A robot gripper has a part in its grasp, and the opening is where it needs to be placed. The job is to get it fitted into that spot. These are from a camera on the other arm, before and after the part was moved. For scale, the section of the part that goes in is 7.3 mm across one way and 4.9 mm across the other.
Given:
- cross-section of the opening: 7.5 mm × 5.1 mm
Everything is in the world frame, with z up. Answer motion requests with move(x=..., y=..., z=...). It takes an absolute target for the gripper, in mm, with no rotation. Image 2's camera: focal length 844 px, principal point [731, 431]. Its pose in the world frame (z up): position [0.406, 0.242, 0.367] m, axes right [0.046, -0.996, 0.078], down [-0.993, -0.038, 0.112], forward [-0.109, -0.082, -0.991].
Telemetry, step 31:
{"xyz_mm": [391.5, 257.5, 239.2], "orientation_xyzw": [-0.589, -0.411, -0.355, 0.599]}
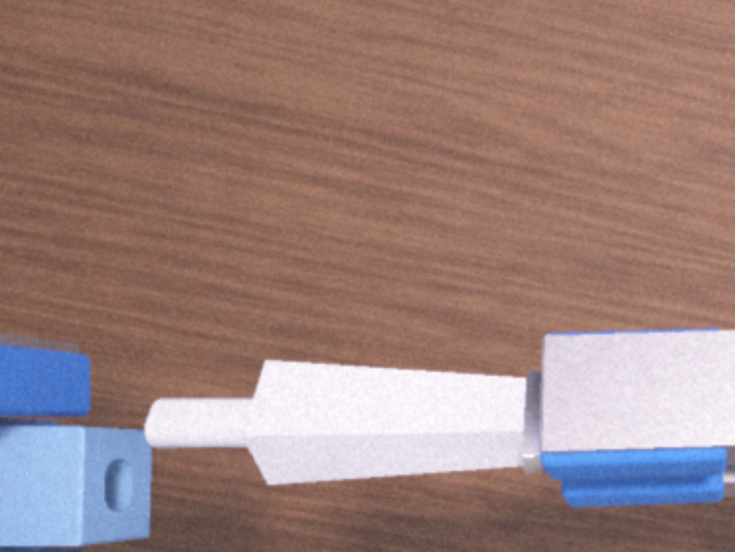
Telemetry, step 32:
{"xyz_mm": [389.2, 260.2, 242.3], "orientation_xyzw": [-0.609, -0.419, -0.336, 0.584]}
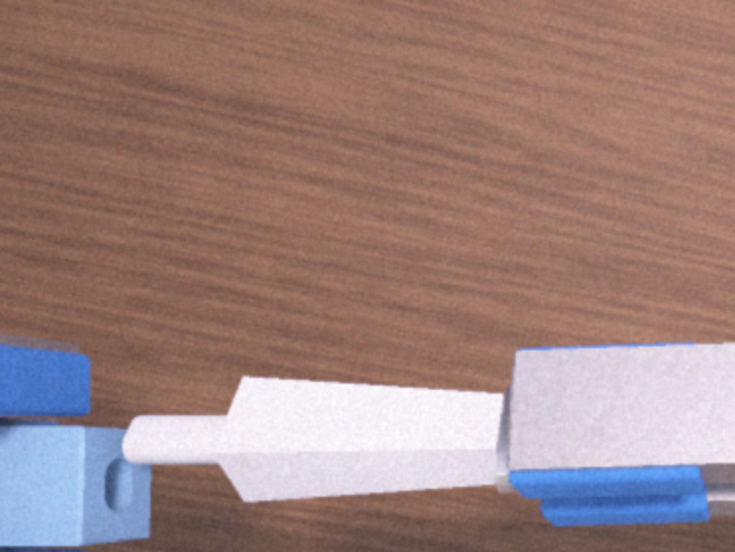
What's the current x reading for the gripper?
389.2
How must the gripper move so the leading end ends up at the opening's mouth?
move(x=382.9, y=262.3, z=243.0)
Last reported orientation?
[-0.609, -0.419, -0.336, 0.584]
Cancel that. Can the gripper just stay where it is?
move(x=389.2, y=260.2, z=242.3)
